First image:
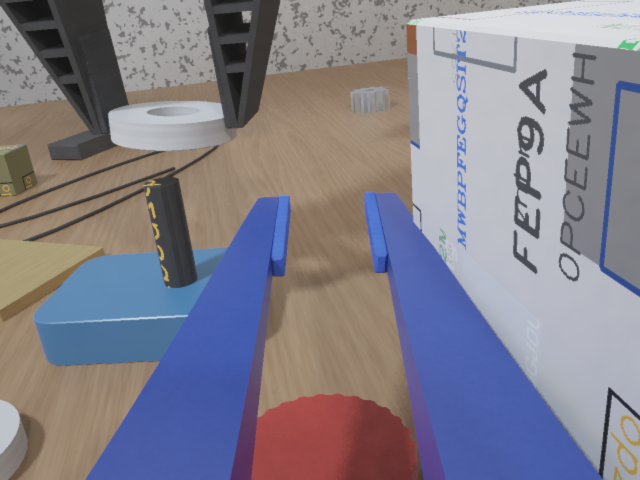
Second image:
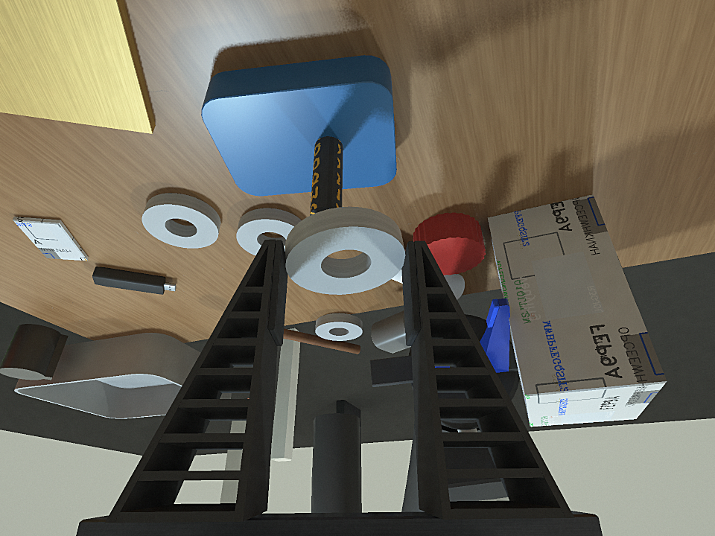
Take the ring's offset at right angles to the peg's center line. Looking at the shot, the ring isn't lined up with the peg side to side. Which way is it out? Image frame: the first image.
Right
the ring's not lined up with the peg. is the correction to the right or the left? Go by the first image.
to the left
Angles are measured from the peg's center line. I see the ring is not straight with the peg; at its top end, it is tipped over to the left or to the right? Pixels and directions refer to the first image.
It is tipped to the right.
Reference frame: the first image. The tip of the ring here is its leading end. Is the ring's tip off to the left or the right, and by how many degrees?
The left, 5.9°
